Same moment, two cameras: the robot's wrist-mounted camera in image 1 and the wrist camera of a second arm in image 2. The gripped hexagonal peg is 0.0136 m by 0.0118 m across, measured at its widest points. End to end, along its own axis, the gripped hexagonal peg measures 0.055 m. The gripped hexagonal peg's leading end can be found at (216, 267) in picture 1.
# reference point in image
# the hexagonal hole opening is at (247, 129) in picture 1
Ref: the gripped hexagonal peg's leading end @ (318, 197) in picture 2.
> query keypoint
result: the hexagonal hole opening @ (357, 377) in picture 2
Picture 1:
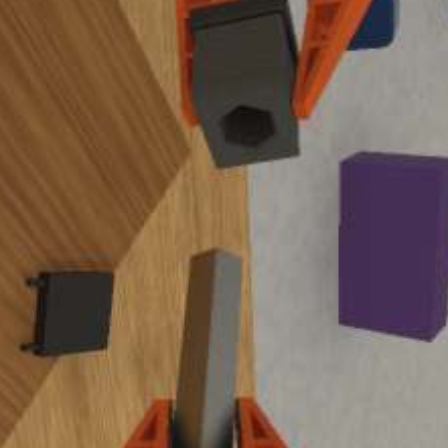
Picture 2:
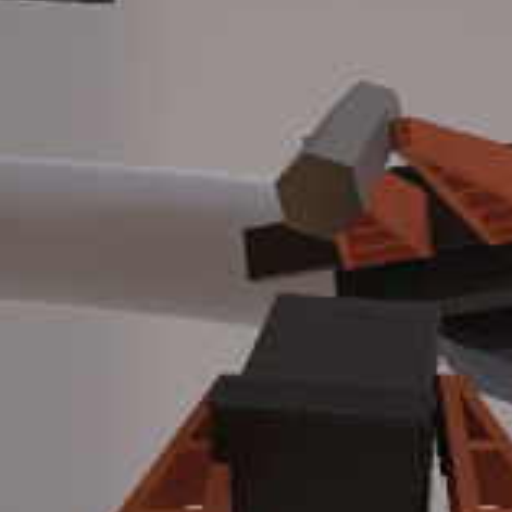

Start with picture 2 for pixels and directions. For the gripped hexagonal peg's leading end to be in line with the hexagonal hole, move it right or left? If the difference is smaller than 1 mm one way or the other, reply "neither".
Right
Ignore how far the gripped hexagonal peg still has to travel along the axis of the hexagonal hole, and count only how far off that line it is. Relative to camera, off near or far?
Near
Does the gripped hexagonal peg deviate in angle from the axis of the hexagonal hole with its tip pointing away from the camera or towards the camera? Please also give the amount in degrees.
Towards, 6 degrees
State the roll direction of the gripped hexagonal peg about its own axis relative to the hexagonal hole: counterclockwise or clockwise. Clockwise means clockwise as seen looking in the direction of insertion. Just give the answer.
Clockwise
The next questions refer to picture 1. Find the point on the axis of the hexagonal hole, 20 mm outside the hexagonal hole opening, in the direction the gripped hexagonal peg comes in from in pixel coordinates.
(245, 196)
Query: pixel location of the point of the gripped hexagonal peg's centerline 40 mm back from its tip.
(205, 418)
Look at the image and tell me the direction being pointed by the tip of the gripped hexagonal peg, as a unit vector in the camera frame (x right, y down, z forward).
[0.06, -0.81, 0.59]
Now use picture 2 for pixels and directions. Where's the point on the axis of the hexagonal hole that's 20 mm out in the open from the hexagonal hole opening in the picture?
(377, 307)
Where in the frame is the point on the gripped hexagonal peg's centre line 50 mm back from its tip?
(366, 121)
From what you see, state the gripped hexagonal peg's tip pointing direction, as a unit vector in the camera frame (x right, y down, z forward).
[-0.15, 0.33, -0.93]
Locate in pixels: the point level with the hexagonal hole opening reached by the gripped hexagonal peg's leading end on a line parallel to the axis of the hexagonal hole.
(280, 279)
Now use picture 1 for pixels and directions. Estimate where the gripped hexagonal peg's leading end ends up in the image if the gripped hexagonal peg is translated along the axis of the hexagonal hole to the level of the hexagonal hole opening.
(220, 174)
